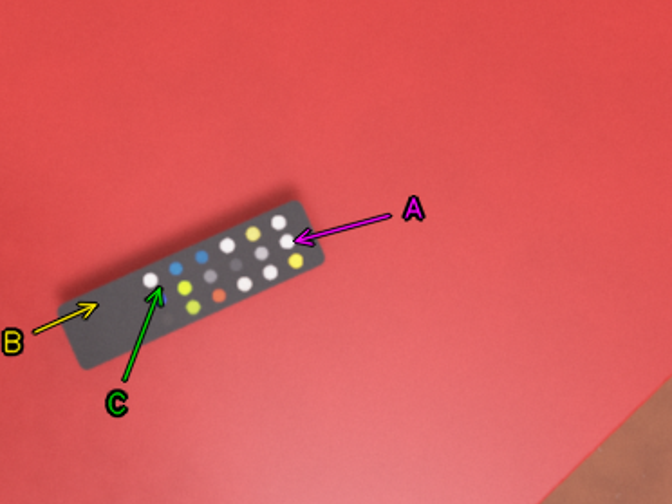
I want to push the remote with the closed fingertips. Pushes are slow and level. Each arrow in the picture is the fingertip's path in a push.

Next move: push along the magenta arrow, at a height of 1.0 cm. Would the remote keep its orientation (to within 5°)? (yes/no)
yes
